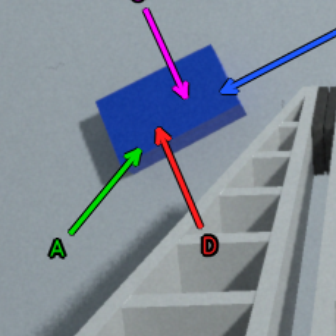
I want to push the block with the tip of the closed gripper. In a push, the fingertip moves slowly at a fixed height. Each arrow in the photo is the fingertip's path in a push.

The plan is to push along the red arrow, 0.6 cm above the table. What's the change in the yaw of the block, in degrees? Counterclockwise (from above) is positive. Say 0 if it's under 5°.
-27
